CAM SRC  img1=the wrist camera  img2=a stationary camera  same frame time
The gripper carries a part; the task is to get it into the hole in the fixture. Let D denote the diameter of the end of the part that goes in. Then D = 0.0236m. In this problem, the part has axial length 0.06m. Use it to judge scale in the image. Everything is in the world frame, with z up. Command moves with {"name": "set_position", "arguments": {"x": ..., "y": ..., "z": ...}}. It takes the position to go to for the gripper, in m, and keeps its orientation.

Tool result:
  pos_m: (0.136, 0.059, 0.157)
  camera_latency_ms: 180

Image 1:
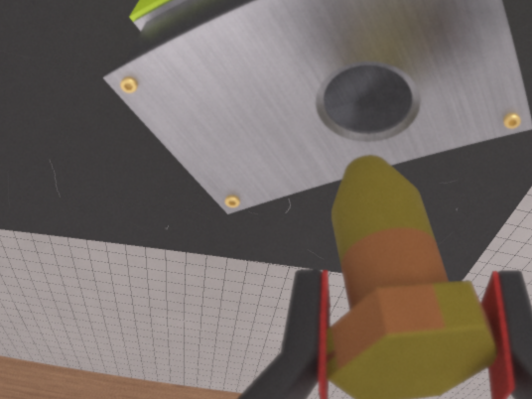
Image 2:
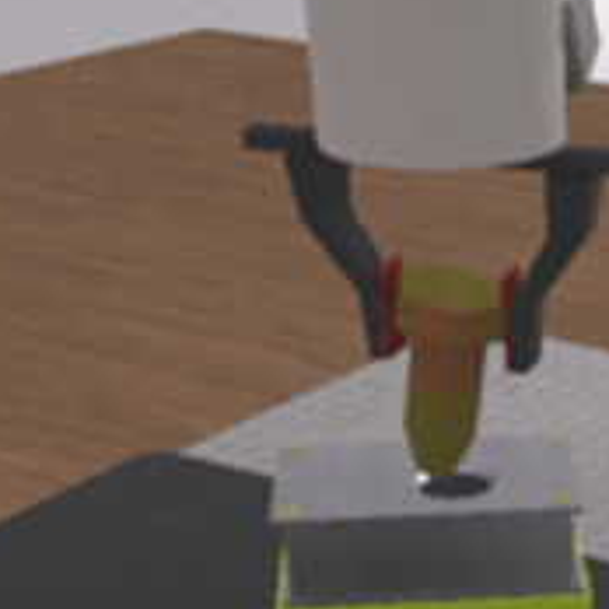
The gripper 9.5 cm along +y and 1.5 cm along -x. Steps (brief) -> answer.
Now at (0.136, 0.059, 0.157)
Move by (-0.015, 0.095, 0.000)
x: 0.136 - 0.015 = 0.121
y: 0.059 + 0.095 = 0.154
z: 0.157 + 0.000 = 0.157
Answer: {"name": "set_position", "arguments": {"x": 0.121, "y": 0.154, "z": 0.157}}

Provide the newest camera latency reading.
180 ms

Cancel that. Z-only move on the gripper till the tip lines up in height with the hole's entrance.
{"name": "set_position", "arguments": {"x": 0.136, "y": 0.059, "z": 0.146}}
